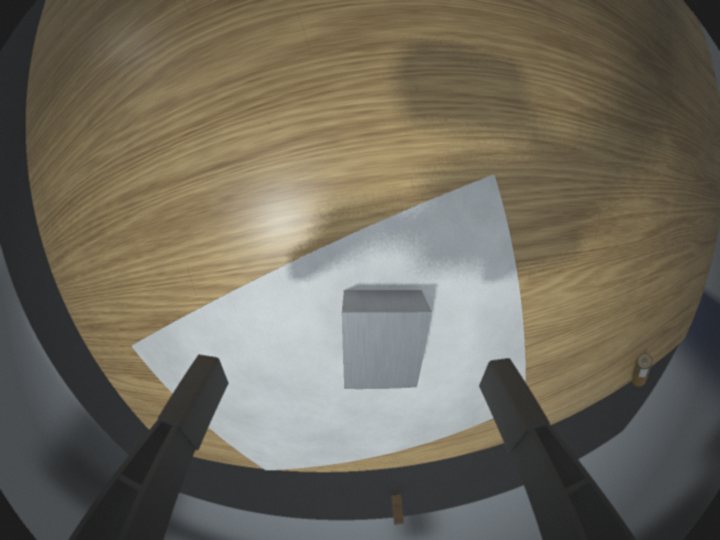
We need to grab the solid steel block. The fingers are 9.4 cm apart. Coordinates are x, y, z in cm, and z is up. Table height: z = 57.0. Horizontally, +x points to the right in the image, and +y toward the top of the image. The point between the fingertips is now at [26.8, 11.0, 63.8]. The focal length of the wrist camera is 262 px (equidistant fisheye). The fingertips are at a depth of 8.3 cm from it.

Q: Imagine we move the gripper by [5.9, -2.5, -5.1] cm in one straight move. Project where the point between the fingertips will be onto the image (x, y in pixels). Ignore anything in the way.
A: [458, 339]

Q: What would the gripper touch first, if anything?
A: The solid steel block

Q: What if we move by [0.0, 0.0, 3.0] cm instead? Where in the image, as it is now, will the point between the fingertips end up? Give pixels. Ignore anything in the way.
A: [353, 461]

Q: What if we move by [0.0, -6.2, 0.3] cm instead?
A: [355, 464]

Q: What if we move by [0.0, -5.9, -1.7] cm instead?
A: [355, 429]

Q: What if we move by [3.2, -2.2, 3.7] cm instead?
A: [456, 496]

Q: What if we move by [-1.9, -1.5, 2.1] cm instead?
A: [295, 454]

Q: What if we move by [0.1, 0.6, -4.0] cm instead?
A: [356, 306]
